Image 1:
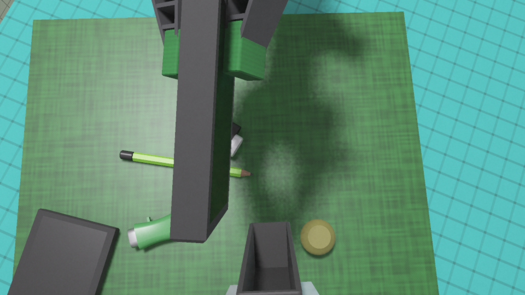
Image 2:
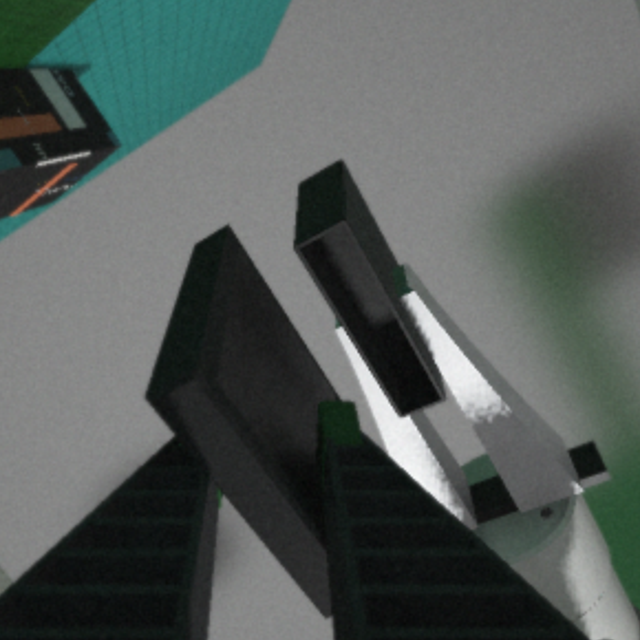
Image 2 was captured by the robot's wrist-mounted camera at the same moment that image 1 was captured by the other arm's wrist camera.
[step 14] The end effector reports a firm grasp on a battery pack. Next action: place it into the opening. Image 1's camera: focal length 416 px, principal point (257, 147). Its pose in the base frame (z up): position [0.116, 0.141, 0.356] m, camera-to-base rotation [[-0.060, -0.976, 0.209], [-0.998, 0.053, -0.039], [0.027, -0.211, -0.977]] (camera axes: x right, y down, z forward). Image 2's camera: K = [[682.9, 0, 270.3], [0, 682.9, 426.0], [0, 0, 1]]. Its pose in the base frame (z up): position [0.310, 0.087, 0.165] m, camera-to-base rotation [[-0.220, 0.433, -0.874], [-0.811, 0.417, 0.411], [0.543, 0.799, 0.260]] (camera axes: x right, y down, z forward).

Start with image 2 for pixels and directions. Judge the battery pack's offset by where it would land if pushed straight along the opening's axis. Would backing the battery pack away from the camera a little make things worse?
No

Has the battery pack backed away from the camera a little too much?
No

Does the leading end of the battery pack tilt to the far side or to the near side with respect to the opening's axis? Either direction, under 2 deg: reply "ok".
far side

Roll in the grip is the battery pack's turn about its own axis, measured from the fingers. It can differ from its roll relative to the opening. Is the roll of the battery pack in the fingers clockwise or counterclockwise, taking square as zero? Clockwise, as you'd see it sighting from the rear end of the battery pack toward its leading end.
counterclockwise

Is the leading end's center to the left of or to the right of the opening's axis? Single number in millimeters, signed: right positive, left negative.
-30.3

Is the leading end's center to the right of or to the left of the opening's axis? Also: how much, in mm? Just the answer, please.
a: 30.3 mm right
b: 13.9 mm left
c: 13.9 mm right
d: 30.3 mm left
d

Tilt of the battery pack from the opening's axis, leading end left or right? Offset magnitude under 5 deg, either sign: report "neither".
neither
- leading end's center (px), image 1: (204, 223)
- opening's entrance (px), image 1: (269, 248)
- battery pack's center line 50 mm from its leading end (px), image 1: (211, 93)
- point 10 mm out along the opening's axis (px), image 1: (267, 219)
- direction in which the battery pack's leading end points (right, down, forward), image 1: [-0.05, 1.00, 0.00]
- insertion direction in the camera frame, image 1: [0.05, 1.00, 0.07]
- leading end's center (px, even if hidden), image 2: (273, 327)
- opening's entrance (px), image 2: (375, 329)
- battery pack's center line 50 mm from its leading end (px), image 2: (271, 418)
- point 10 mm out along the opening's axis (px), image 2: (377, 348)
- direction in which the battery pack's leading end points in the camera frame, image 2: [0.01, -0.55, 0.84]
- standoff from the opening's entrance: 4.7 mm
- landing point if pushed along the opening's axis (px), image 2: (274, 318)
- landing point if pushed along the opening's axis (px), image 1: (205, 235)

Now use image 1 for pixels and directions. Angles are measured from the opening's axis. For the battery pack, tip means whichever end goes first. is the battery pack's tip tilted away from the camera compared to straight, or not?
no

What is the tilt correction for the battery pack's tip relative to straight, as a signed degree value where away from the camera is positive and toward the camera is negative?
+4°

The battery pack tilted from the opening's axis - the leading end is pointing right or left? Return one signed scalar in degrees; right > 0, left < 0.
-6

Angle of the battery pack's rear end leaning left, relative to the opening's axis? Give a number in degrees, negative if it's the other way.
-6
